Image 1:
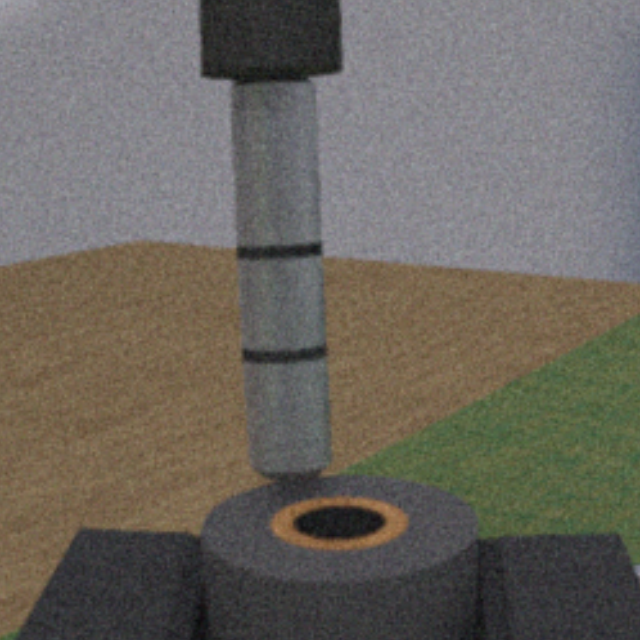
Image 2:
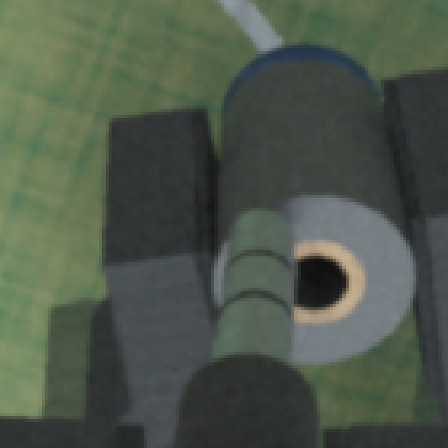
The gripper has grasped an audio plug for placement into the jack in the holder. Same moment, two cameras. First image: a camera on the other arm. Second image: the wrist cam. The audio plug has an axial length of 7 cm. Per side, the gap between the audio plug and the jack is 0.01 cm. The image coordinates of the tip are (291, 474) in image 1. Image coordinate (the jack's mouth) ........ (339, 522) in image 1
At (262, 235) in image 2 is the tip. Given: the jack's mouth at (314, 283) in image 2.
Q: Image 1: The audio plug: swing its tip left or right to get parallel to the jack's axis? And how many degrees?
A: Left, 1 deg
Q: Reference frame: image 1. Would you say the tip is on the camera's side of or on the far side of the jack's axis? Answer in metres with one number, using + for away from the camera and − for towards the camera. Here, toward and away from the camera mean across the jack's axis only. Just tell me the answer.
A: +0.0072
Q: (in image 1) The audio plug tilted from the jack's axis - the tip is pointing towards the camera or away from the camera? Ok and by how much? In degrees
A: Towards, 5 deg
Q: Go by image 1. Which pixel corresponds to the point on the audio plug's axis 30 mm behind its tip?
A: (272, 73)
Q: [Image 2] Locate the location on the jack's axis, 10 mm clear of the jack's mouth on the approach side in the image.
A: (319, 343)
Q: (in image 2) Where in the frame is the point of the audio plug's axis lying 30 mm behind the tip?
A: (248, 412)
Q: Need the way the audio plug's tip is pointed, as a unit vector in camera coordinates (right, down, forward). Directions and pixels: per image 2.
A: [0.01, -0.31, 0.95]
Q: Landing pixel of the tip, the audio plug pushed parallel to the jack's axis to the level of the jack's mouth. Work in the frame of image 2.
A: (262, 229)
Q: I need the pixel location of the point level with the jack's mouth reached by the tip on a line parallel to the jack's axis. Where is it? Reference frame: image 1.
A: (292, 488)
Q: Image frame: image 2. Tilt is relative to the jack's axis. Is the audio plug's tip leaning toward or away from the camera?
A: It's leaning away from the camera.
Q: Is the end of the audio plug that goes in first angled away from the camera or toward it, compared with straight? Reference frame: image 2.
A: away
